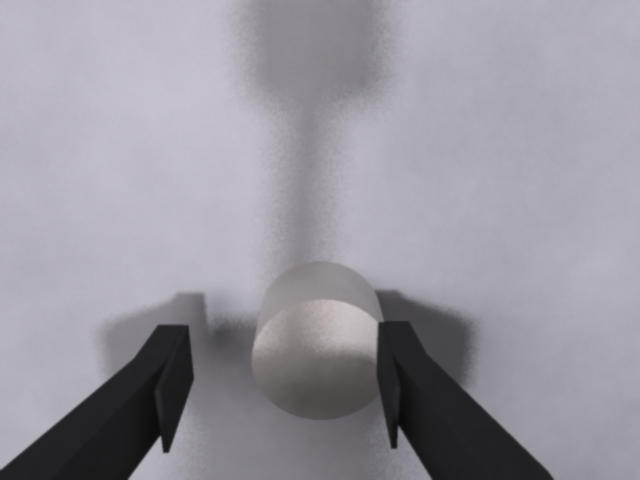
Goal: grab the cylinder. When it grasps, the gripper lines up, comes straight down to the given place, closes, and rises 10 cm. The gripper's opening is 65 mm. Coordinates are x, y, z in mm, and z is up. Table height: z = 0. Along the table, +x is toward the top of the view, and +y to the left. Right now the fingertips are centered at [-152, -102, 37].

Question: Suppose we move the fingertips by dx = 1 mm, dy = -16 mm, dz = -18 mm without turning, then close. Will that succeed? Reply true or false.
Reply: true
